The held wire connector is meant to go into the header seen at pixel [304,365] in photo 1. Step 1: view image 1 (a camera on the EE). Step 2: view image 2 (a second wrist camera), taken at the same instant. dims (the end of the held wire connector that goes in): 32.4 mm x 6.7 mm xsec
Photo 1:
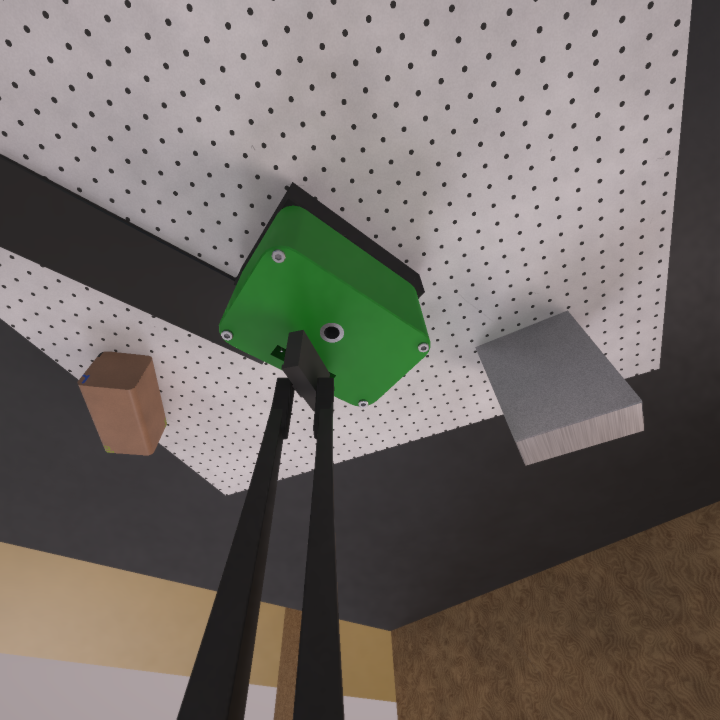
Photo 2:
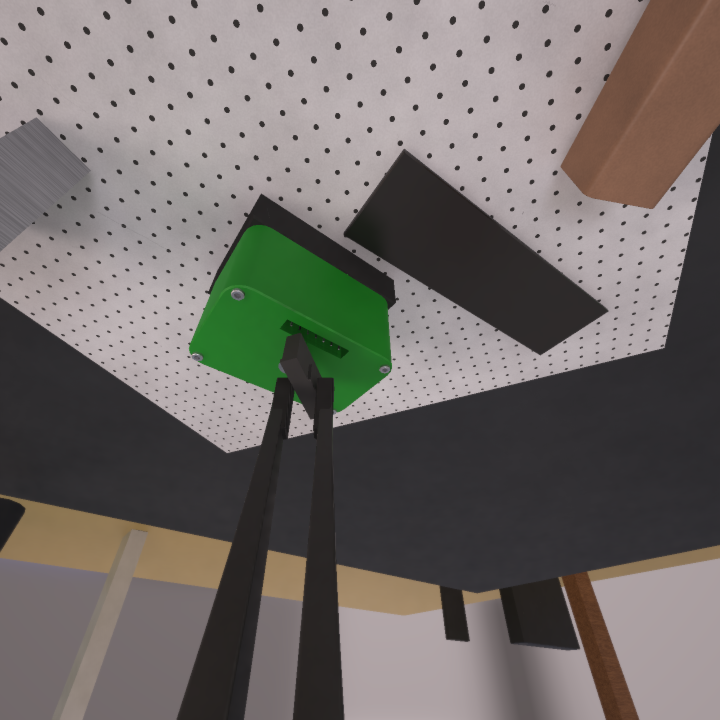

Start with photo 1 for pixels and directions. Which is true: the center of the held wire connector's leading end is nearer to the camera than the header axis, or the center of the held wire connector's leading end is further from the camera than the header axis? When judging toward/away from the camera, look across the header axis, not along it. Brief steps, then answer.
Photo 1: leading end at (310, 353), header at (304, 365)
Photo 2: leading end at (307, 362), header at (315, 340)
Let g be the gap along the axis, d the offset away from photo 1's camera, and s the offset to the right in photo 1
s ≈ 2.4 mm
In photo 1 it looks -5.5 mm out along the axis: 0.66 g + 0.75 d - 0.01 s = -5.5
In photo 2 it looks 10.6 mm out along the axis: 0.72 g - 0.7 d - 0.01 s = 10.6
Solving: g = 4.1 mm, d = -10.9 mm
Answer: nearer
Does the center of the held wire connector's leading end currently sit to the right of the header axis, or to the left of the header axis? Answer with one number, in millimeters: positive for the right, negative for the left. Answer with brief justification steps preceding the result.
Leading end at (310, 353), header at (304, 365)
Gap along the axis ≈ 4.2 mm
Pushed straight in, it lands at (311, 348)
Its miss has a component of 5.2 px to the right
Scale that way ≈ 2.14 px/mm
Offset = 5.2 / 2.14 = 2.4 mm
Answer: 2.4
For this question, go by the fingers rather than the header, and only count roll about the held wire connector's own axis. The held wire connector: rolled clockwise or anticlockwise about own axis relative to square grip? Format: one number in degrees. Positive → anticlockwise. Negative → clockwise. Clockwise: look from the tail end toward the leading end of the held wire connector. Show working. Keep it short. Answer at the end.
Across its leading end, its midline runs from (304, 355) to (317, 352)
Square in the fingers, that would run from (303, 353) to (318, 354)
So it's rolled about 18° anticlockwise
Answer: 18
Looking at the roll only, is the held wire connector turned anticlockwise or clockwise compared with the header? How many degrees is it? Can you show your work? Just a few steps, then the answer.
Across its leading end, its midline runs from (304, 355) to (317, 352)
Matched to the header, that would run from (307, 357) to (314, 350)
So it's rolled about 36° clockwise
Answer: clockwise, 36°
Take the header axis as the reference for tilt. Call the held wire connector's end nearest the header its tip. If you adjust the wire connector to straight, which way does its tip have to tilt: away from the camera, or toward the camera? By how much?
Away from the camera, 12 degrees
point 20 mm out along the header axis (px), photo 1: (300, 394)
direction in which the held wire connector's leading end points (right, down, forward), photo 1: [0.01, -0.78, 0.62]
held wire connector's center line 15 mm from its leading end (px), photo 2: (304, 383)
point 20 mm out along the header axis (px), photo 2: (311, 374)
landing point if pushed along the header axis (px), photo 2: (308, 355)
